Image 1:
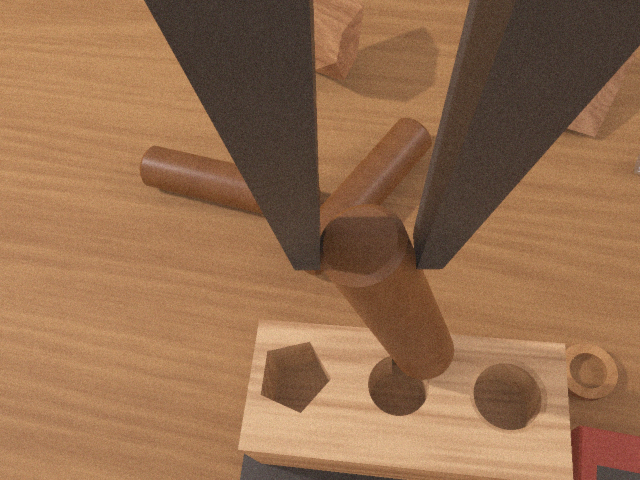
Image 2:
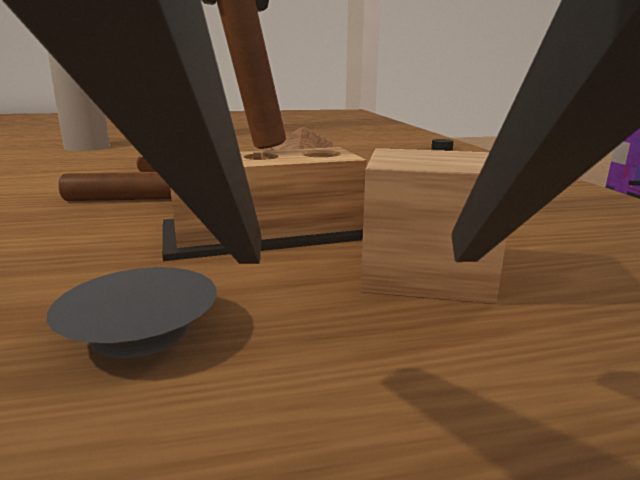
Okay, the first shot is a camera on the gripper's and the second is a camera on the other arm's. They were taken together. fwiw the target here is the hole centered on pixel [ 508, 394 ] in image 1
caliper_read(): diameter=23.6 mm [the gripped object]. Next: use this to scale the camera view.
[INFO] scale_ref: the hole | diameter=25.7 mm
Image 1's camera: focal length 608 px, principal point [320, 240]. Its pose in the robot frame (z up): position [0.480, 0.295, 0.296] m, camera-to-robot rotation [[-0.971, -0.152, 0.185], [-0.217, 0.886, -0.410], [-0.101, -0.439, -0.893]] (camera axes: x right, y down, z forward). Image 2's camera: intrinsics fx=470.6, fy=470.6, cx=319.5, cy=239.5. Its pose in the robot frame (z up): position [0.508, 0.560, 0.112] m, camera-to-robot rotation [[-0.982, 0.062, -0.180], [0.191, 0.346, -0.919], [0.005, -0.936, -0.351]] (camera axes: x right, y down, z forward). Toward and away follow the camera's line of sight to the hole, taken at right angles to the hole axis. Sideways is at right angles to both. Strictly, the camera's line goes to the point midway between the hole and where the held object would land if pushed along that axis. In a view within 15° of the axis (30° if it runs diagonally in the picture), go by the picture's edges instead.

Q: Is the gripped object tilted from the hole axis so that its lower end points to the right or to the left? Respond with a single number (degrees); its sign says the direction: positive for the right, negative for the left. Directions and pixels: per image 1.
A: 11
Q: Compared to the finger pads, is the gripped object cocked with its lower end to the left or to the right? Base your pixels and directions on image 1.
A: right
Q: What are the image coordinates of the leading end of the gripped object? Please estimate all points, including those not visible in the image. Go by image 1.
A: [424, 351]
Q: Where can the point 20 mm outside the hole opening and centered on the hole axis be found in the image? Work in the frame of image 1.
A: [517, 383]
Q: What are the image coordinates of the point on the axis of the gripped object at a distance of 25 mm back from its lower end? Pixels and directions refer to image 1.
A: [413, 331]
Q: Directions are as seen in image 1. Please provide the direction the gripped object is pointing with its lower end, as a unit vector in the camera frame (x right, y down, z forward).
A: [0.31, 0.43, 0.85]
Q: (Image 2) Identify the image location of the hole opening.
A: [320, 153]
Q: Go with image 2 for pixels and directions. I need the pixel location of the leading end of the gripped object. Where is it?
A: [270, 144]
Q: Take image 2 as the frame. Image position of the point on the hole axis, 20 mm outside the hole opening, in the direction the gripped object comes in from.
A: [320, 124]
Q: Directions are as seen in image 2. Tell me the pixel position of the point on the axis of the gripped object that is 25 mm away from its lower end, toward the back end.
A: [262, 108]
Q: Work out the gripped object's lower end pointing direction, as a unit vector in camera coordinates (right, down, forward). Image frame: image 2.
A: [0.19, 0.89, 0.41]
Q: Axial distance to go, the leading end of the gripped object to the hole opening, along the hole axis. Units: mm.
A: 5.7 mm
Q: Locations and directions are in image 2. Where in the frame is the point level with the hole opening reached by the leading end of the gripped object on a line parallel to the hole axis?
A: [270, 152]
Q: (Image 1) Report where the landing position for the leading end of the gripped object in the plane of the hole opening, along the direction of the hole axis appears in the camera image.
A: [423, 355]
